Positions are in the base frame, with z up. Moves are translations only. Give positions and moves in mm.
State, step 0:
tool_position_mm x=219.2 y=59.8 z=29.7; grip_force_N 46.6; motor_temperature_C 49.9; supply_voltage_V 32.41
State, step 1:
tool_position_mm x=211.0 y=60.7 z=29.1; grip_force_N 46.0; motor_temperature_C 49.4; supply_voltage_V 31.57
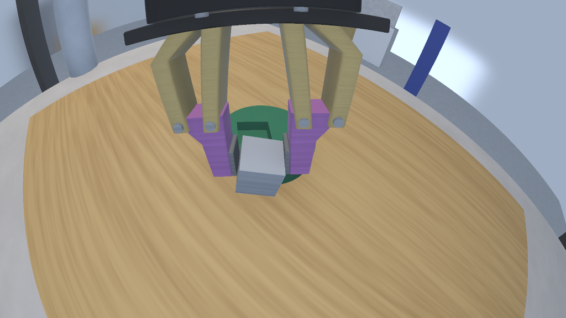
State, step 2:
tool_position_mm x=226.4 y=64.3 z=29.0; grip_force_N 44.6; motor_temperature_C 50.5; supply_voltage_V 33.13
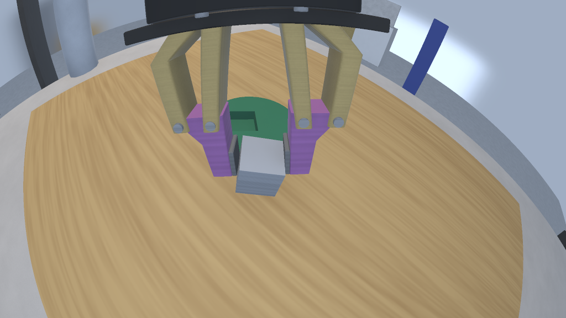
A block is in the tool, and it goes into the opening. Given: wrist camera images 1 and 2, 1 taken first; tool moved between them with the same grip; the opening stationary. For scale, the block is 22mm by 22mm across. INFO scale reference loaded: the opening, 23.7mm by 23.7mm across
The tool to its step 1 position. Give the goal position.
x=211.0 y=60.7 z=29.1

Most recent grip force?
44.6 N

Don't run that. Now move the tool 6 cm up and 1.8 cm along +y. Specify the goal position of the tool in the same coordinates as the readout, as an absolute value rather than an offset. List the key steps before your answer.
Now at x=226.4 y=64.3 z=29.0
Move by x=0.0 y=18.0 z=60.0
x: 226.4 + 0.0 = 226.4
y: 64.3 + 18.0 = 82.3
z: 29.0 + 60.0 = 89.0
Final answer: x=226.4 y=82.3 z=89.0
